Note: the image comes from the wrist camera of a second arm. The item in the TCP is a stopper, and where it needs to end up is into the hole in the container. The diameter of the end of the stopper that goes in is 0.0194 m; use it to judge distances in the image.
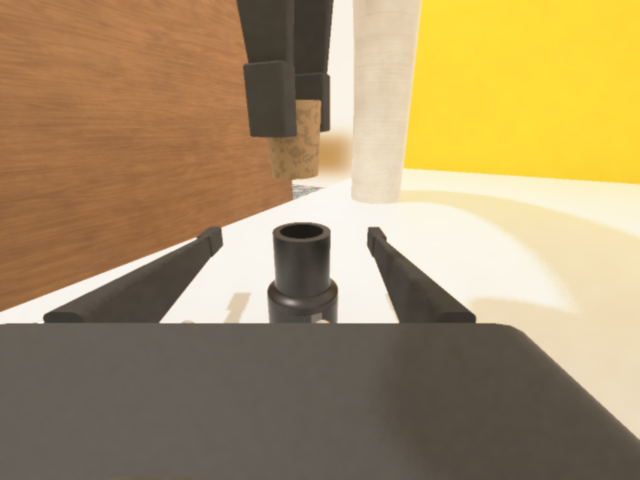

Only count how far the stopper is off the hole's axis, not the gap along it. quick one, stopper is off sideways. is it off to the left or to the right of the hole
to the left

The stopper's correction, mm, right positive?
2 mm

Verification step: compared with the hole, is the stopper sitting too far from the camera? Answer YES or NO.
NO

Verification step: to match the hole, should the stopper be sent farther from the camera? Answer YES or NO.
YES
